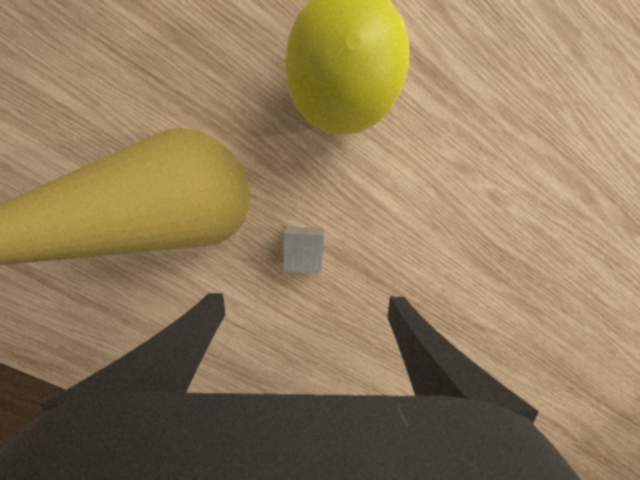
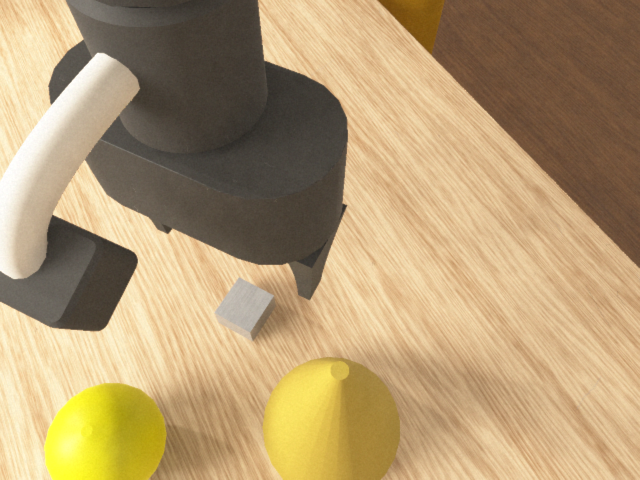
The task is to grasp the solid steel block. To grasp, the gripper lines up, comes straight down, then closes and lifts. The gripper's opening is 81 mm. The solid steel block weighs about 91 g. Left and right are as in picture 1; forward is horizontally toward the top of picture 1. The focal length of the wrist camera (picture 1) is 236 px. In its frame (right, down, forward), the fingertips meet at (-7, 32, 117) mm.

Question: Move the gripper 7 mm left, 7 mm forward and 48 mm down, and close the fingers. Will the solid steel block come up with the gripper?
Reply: Yes.

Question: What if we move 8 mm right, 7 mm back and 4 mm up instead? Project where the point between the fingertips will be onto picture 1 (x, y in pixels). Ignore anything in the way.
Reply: (322, 322)

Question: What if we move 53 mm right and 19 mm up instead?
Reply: (430, 331)

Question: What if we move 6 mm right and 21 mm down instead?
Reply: (319, 283)
